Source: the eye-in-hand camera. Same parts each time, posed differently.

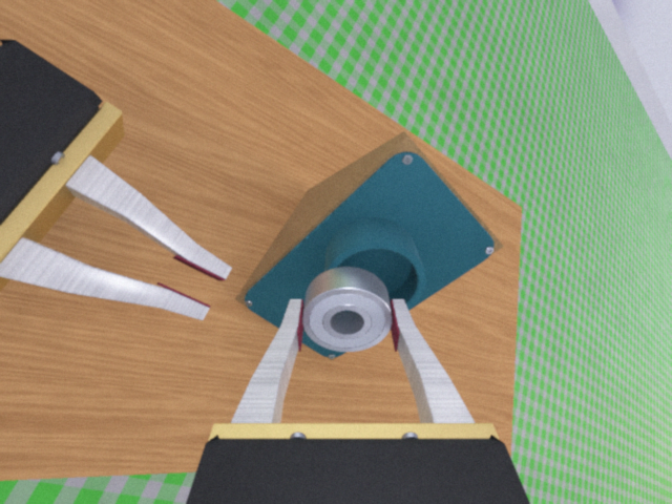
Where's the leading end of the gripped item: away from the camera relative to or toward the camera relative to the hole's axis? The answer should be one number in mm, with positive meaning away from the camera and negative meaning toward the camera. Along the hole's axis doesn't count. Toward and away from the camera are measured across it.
7

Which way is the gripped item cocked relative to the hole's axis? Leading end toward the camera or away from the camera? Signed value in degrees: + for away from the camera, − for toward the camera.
0

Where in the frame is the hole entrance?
(374, 285)

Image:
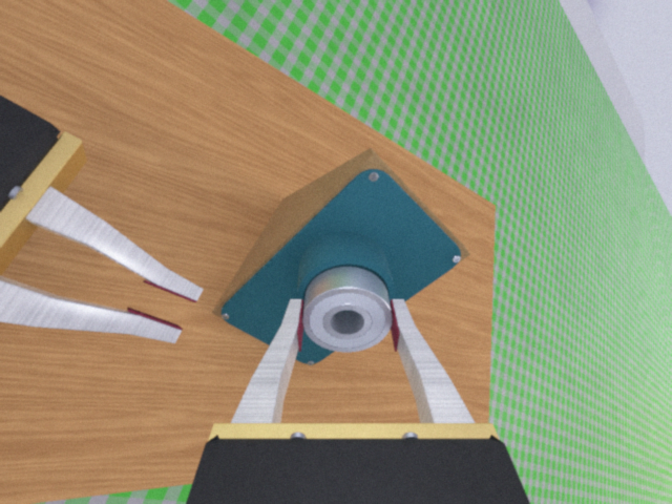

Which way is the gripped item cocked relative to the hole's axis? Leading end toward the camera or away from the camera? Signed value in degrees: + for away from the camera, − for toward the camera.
2

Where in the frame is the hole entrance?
(346, 298)

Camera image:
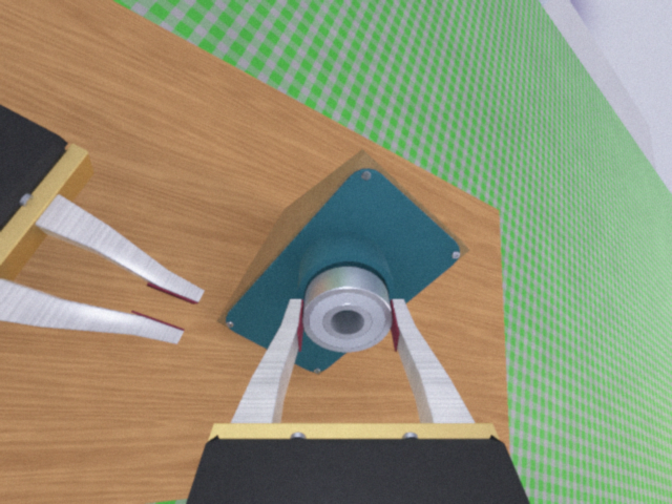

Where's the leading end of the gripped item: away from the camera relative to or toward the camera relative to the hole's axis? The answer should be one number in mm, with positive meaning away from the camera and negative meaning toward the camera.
0

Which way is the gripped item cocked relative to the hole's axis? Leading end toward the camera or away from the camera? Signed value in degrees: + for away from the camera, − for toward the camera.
-2

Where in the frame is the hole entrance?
(346, 297)

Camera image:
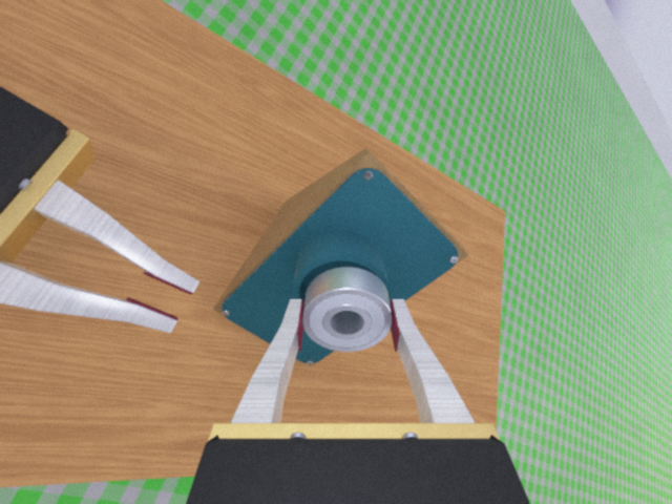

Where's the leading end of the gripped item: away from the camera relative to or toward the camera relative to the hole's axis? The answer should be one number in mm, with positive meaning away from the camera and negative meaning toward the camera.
0

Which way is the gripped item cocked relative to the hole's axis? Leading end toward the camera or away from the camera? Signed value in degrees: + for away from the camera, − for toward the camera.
-1

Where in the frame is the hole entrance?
(340, 295)

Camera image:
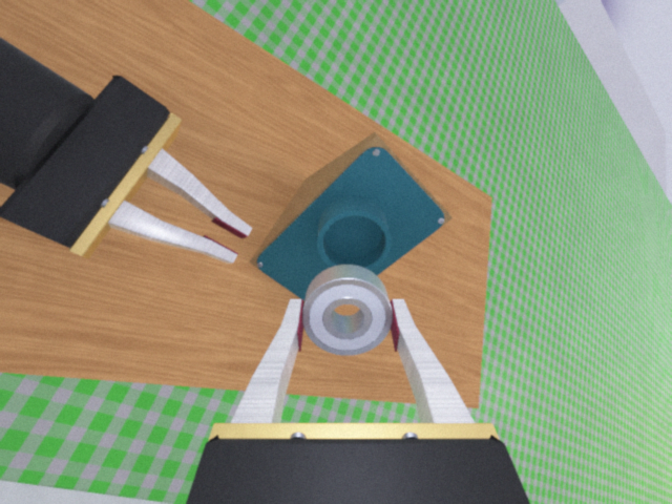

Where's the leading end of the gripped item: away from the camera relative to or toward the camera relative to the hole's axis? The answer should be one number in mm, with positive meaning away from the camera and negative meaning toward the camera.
-5

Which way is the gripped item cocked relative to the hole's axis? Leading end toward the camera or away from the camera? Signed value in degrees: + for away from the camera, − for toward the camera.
12

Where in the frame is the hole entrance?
(354, 244)

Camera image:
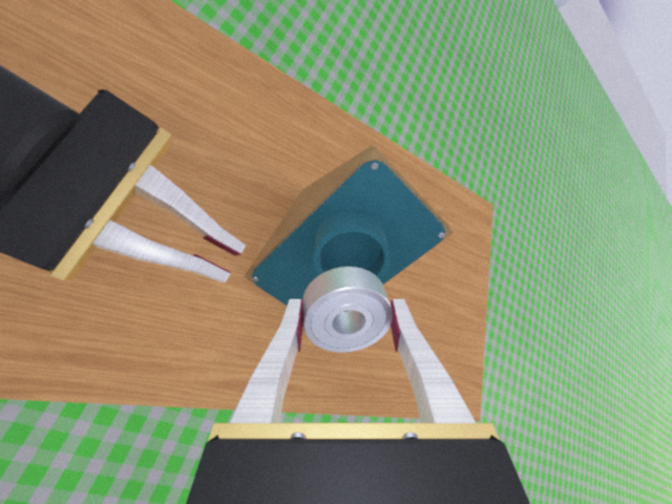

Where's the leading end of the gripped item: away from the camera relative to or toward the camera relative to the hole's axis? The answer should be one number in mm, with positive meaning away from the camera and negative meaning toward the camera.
-11

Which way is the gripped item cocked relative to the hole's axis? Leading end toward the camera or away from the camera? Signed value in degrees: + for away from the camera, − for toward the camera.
-1

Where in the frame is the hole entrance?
(351, 260)

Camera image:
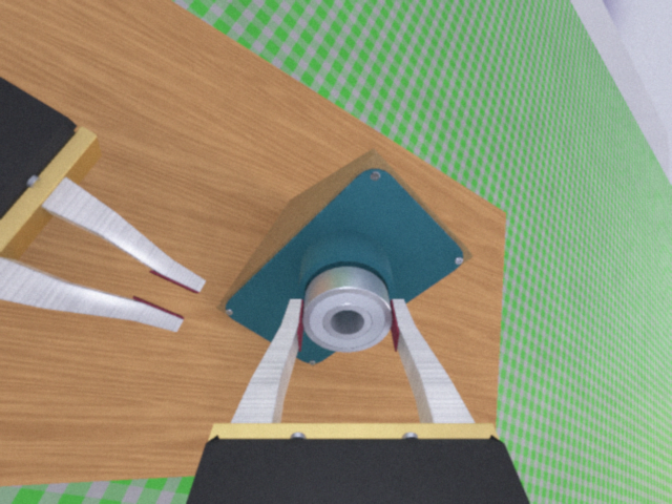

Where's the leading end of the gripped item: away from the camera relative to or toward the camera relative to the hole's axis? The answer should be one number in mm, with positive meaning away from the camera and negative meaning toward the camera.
0

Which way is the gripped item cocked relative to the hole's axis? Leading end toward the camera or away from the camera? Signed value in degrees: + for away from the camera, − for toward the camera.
0

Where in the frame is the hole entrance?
(346, 296)

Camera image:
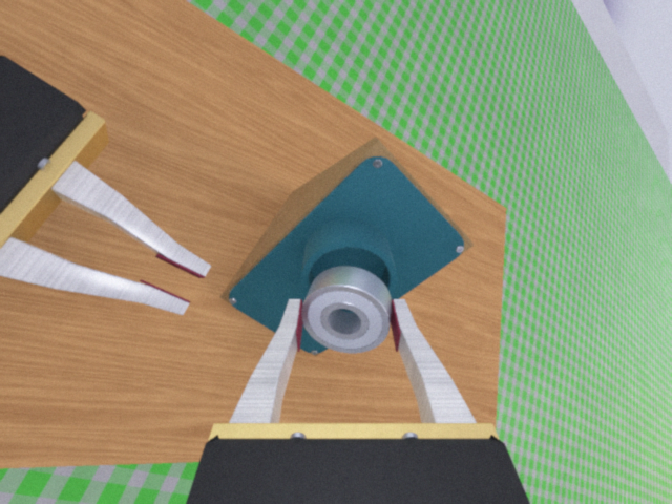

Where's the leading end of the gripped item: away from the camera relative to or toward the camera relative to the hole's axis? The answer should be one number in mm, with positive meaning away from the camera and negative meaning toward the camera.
5

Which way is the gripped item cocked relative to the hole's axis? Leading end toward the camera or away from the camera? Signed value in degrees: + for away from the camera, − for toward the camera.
3

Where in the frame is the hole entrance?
(348, 282)
